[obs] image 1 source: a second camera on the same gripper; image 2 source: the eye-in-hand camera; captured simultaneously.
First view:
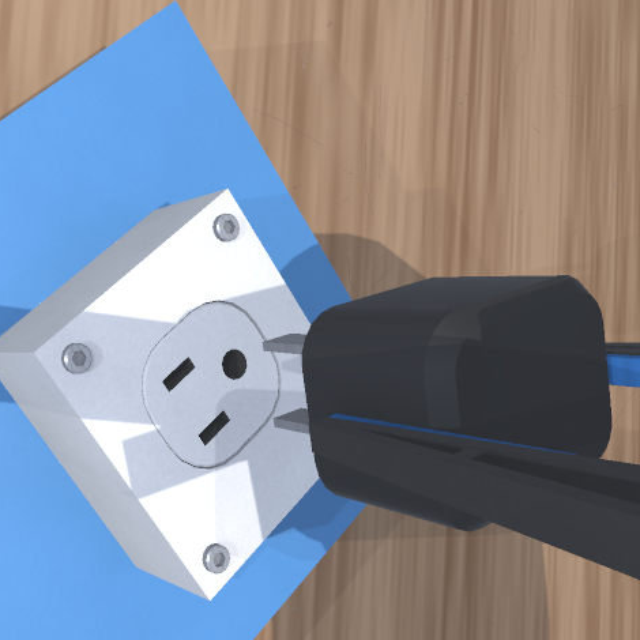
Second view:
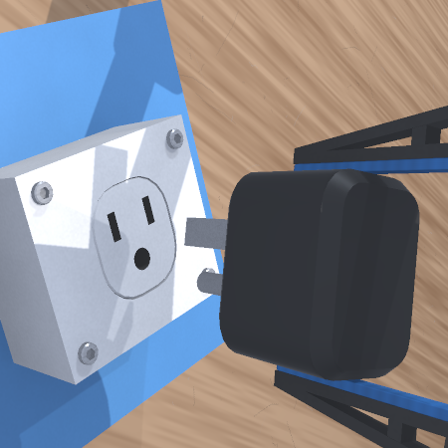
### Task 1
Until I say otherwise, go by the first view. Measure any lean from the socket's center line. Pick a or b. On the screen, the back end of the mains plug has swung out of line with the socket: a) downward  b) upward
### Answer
a
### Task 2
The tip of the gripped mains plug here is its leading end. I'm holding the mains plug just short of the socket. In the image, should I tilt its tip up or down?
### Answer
Down
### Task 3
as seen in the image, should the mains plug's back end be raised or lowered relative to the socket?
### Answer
it should be raised.
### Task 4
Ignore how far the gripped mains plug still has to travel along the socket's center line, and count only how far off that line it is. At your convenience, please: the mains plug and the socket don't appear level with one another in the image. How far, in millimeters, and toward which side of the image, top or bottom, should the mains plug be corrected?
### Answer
Toward the bottom, 3 mm
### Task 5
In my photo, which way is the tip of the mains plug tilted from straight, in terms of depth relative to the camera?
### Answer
Toward the camera
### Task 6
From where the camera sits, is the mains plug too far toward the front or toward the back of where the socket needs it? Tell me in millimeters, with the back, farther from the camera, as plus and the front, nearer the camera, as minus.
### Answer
+3 mm
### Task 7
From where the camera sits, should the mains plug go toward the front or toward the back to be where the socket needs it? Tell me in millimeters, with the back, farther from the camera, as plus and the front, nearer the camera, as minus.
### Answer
-3 mm
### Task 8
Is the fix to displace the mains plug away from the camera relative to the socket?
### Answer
No
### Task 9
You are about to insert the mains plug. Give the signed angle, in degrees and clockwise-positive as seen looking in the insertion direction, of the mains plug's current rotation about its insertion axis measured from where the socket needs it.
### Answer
+24.6°
